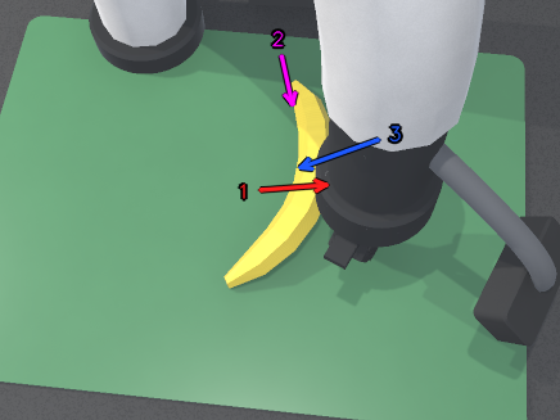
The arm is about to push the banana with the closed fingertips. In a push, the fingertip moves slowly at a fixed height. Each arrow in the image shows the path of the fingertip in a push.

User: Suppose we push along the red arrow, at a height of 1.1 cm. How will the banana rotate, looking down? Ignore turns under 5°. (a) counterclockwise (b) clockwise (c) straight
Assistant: a
